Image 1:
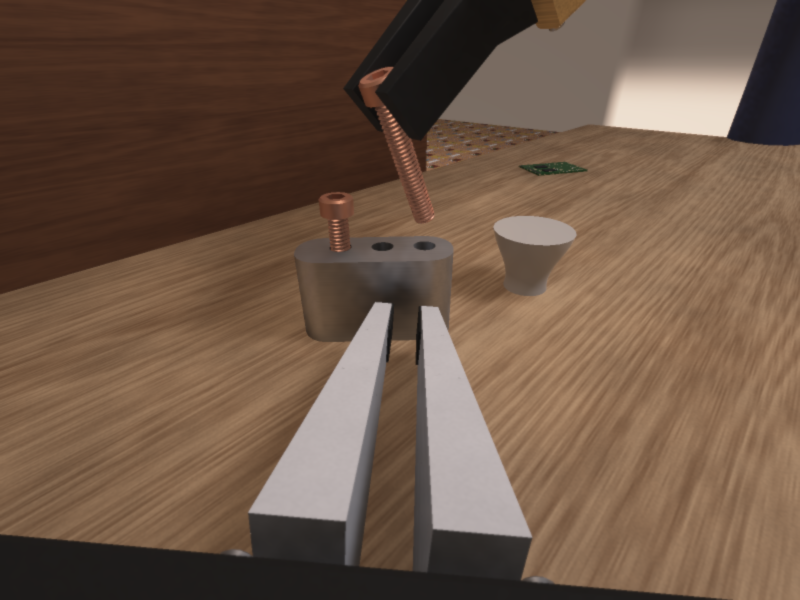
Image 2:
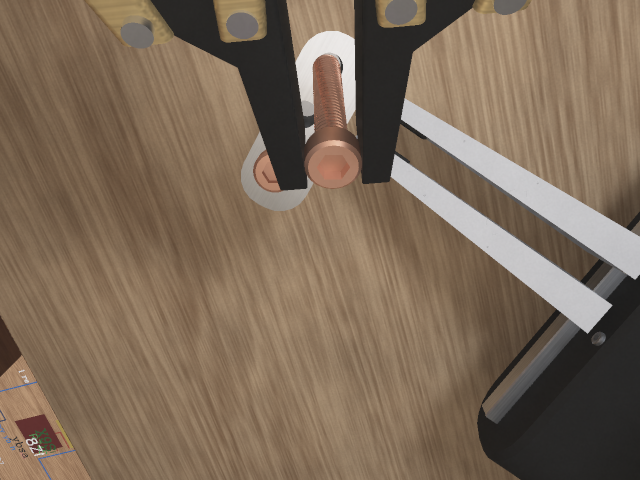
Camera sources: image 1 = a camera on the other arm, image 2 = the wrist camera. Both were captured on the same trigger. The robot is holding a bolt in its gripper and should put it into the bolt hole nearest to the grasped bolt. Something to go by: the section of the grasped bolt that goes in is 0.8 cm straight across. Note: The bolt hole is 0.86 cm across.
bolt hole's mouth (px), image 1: (424,245)
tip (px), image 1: (424,217)
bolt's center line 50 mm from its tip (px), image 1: (378,78)
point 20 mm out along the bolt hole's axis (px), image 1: (425,194)
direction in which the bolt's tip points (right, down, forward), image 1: [0.31, 0.68, 0.66]
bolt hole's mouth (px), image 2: (329,67)
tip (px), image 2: (326,67)
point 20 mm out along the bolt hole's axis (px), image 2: (329,69)
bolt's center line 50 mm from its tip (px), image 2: (333,164)
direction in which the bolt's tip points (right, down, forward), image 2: [-0.02, -0.66, 0.75]
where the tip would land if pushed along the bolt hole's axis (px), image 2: (326,65)
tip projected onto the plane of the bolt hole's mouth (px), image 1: (424,244)
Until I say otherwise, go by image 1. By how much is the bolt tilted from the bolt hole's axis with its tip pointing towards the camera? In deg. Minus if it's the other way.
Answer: -14
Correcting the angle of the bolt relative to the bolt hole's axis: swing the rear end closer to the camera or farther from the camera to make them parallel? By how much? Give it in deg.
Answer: farther, 14 deg
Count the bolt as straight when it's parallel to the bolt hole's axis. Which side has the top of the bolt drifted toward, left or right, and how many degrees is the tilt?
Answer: Left, 17°
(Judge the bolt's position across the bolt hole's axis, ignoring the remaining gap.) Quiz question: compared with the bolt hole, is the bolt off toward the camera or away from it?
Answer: Away from it
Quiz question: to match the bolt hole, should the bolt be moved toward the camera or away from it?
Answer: Toward it
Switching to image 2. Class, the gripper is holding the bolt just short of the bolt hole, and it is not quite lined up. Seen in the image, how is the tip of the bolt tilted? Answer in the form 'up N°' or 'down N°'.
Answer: up 22°
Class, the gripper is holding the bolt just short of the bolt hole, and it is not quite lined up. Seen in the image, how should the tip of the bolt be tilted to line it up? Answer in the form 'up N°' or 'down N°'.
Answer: down 22°
